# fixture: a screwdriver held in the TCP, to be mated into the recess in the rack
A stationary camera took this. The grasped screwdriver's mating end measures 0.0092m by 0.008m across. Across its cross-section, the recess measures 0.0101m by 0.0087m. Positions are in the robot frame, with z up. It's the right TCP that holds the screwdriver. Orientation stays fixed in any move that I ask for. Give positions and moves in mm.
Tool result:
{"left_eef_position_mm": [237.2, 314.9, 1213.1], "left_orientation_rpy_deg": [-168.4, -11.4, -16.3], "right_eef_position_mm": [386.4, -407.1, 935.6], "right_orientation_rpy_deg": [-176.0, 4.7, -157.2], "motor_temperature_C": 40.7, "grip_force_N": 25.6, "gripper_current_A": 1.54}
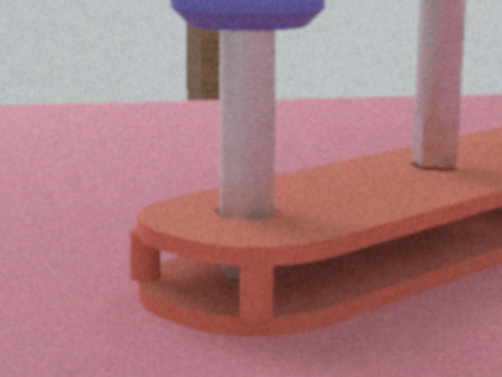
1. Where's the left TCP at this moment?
[237.2, 314.9, 1213.1]
